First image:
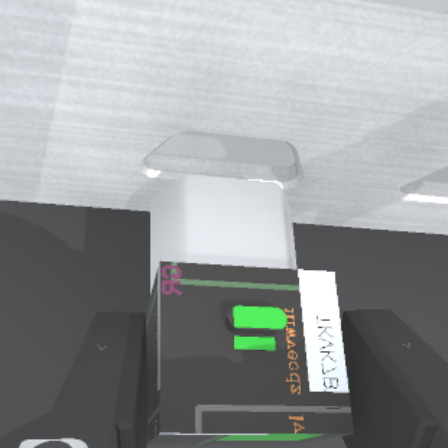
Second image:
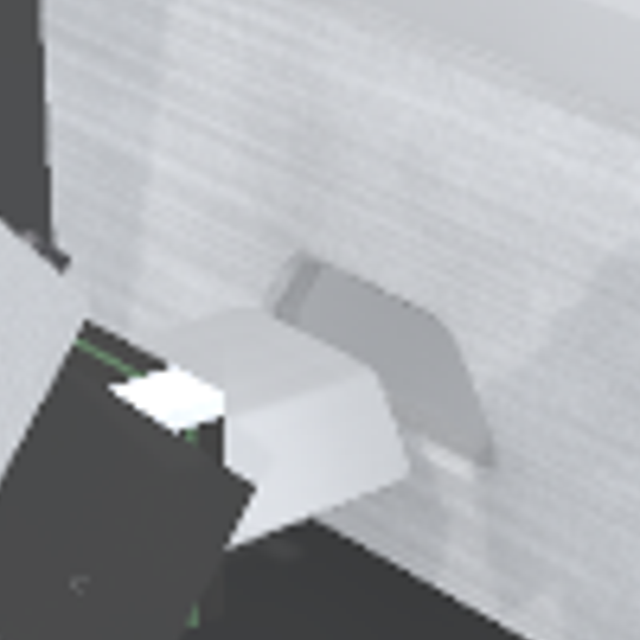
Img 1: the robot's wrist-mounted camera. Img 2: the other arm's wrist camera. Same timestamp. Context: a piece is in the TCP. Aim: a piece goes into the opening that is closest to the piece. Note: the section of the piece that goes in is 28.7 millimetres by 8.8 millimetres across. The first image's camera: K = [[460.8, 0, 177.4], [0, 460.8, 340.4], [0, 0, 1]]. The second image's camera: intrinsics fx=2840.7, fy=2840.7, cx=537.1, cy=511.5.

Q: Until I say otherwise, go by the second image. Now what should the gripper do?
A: It's lined up and straight, so push it straight in.
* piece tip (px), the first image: (227, 192)
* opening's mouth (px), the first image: (227, 161)
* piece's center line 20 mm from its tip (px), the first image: (232, 288)
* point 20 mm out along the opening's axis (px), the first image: (232, 254)
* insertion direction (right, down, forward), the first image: [-0.01, -0.96, 0.28]
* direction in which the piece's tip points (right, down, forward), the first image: [-0.01, -0.96, 0.29]
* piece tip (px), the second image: (309, 379)
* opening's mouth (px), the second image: (368, 355)
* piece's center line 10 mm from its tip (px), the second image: (219, 409)
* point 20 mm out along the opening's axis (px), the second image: (190, 418)
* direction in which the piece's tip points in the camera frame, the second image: [0.72, -0.29, 0.62]
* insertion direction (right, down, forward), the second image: [0.73, -0.30, 0.62]
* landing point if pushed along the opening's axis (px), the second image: (366, 358)
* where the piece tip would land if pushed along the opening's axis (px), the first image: (225, 162)
